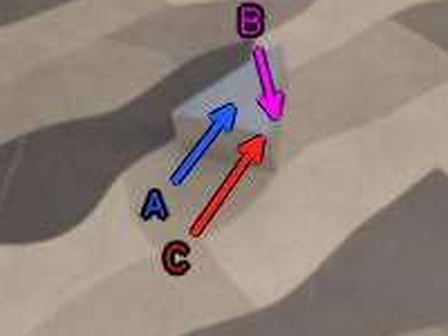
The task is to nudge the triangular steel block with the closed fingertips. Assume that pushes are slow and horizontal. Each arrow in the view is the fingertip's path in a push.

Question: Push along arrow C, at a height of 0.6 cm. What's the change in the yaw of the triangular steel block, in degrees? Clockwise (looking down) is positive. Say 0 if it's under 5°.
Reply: -26
